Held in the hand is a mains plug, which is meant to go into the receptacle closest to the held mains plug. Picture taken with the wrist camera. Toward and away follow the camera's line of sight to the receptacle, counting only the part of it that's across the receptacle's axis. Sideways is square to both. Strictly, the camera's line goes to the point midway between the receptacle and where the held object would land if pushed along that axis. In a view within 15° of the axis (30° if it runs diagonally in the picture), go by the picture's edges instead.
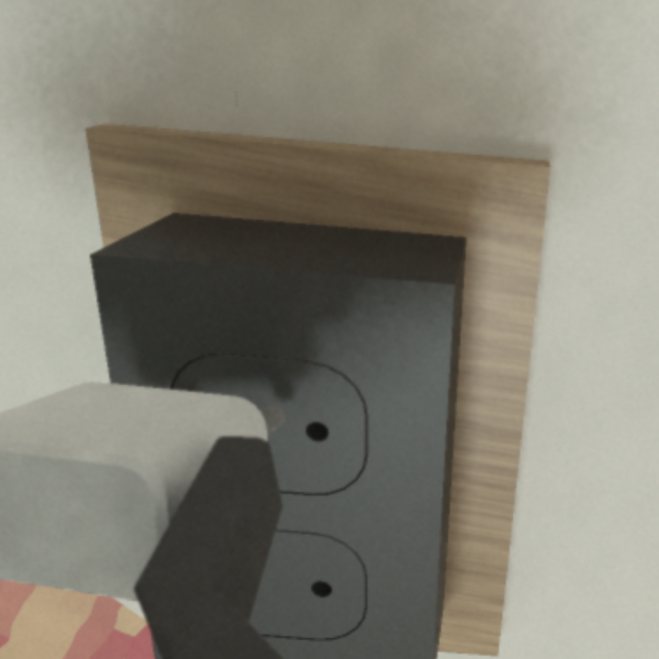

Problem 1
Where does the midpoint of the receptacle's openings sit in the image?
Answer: [270, 427]
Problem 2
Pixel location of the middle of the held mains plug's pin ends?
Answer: [229, 410]
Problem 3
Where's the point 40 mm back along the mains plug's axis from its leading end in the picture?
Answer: [63, 504]
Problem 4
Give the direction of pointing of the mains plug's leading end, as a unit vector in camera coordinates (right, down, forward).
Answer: [0.17, -0.17, 0.97]
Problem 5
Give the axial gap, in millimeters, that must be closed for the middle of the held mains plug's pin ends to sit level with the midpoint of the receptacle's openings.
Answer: 3 mm
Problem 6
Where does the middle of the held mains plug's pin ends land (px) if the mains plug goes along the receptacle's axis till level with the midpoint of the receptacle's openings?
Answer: [236, 401]
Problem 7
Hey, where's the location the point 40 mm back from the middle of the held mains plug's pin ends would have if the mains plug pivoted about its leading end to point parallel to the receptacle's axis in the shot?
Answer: [112, 560]
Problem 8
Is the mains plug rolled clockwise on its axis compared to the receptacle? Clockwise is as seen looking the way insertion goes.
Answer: no
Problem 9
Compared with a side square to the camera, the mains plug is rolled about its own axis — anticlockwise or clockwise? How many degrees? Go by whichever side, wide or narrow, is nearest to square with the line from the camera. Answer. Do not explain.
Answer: clockwise, 33°
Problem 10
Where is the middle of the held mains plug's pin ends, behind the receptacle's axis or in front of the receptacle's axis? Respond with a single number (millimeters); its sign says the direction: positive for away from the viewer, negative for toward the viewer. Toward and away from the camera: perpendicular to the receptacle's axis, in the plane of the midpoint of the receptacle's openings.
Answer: -1
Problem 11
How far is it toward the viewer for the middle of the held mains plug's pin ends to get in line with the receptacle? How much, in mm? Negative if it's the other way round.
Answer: -1
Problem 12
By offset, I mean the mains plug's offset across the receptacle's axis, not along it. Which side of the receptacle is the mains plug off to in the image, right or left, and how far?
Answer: Left, 8 mm
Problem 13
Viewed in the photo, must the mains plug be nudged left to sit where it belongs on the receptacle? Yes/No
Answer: No
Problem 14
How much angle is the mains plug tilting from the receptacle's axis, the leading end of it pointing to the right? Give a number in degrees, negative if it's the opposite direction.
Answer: 14
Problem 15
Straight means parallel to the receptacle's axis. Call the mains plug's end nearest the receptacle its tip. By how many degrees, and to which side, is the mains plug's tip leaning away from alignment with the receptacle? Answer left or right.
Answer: 14 degrees, right
